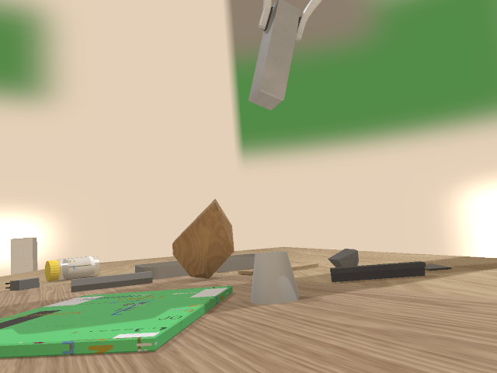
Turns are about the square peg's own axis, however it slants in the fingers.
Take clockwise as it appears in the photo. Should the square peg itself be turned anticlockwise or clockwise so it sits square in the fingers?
anticlockwise

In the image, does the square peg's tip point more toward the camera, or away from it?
toward
